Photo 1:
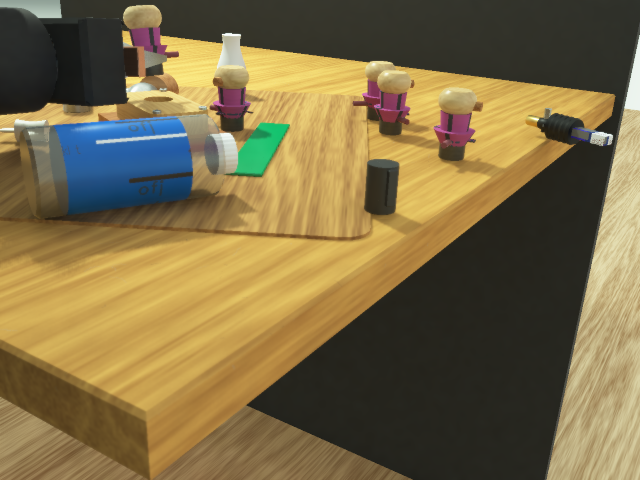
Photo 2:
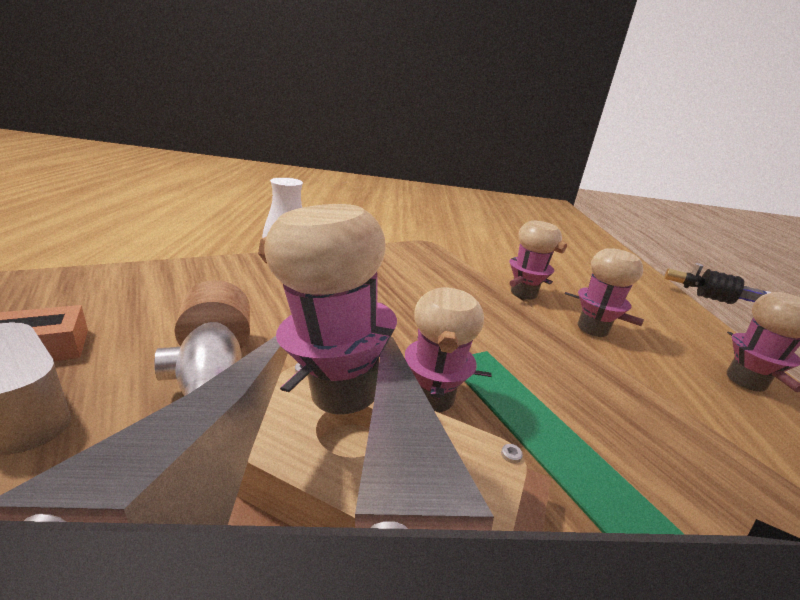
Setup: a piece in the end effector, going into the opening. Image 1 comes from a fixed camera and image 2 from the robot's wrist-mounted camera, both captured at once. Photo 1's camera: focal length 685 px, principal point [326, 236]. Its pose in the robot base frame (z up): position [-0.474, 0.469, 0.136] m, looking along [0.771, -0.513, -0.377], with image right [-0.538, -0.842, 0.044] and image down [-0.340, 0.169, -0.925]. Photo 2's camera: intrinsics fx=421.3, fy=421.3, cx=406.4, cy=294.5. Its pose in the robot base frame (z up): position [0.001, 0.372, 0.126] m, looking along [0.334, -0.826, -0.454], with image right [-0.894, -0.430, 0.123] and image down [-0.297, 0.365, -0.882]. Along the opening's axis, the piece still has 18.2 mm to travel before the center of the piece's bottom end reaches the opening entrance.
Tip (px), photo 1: [151, 75]
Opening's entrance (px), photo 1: [158, 99]
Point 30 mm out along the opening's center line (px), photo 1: [156, 60]
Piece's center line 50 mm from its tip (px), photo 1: [141, 8]
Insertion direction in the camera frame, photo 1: [-0.04, 0.93, 0.38]
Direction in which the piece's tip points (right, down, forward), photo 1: [0.09, 0.96, 0.26]
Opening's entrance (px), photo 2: [352, 428]
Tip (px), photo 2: [347, 392]
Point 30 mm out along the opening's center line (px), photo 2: [359, 349]
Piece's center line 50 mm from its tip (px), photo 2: [322, 218]
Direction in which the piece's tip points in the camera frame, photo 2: [0.05, 0.90, 0.42]
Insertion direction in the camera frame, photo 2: [-0.12, 0.88, 0.45]
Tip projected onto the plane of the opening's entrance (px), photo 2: [343, 439]
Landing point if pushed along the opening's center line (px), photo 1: [152, 99]
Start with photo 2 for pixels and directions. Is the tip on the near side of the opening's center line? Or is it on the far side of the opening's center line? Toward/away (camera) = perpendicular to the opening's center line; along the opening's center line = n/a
Near side
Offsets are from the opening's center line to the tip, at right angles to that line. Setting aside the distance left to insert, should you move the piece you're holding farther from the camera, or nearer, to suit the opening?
Farther
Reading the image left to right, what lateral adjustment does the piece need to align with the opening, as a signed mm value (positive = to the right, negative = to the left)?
+2.5 mm
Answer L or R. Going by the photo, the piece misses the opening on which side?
L
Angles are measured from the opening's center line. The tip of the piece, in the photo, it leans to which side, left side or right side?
right
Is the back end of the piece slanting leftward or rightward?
It slants leftward.
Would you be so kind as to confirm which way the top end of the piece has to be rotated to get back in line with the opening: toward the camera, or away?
Toward
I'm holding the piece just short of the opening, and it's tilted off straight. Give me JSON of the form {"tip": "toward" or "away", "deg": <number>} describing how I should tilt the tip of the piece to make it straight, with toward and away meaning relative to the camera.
{"tip": "away", "deg": 3}
